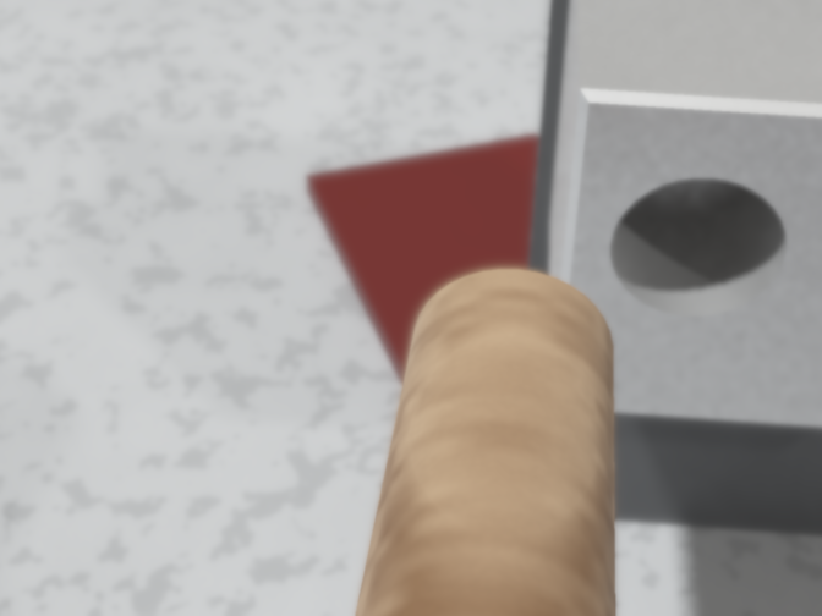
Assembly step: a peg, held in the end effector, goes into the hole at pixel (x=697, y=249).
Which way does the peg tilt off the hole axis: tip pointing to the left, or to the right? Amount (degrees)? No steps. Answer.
Right, 1.6°
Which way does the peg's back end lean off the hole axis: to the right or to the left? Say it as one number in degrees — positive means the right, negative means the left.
-1.6
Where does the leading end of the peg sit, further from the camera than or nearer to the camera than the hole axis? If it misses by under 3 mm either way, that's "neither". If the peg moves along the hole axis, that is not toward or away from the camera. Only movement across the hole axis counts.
Nearer
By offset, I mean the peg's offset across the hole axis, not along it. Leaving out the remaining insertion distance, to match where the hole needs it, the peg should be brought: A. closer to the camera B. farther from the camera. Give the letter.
B
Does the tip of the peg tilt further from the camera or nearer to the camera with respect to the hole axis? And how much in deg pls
Further, 2.3°
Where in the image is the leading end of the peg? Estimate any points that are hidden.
[512, 349]
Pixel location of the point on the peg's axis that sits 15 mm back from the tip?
[501, 463]
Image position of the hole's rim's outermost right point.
[786, 245]
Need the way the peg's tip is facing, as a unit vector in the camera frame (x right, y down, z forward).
[0.09, -0.51, 0.86]
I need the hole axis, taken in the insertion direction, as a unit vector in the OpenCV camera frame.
[0.06, -0.54, 0.84]
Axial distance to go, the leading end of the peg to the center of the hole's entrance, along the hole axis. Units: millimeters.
28.1 mm
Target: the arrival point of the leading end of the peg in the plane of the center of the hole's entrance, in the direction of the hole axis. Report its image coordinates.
[520, 183]
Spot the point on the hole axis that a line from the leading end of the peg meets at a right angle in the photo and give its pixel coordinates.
[723, 423]
